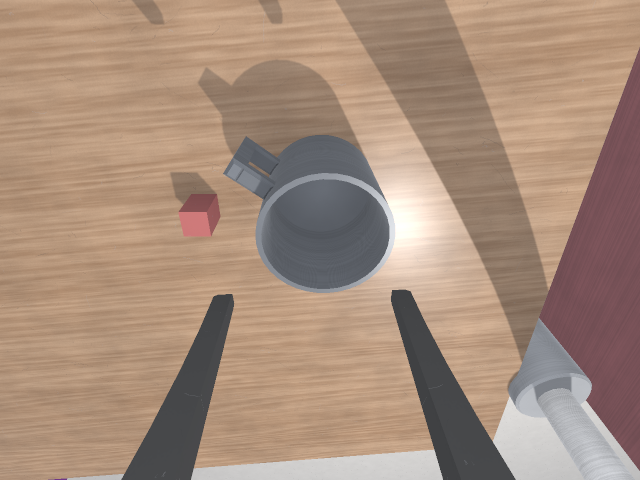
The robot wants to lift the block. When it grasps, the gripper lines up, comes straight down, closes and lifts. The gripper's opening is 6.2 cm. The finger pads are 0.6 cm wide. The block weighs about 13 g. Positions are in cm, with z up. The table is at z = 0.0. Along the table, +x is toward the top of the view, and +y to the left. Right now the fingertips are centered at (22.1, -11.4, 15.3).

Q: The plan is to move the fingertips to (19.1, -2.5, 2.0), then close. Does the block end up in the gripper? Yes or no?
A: Yes

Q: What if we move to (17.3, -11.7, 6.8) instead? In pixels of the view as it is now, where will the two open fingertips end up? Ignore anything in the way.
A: (271, 268) and (361, 265)

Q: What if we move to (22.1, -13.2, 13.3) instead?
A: (283, 268) and (422, 265)
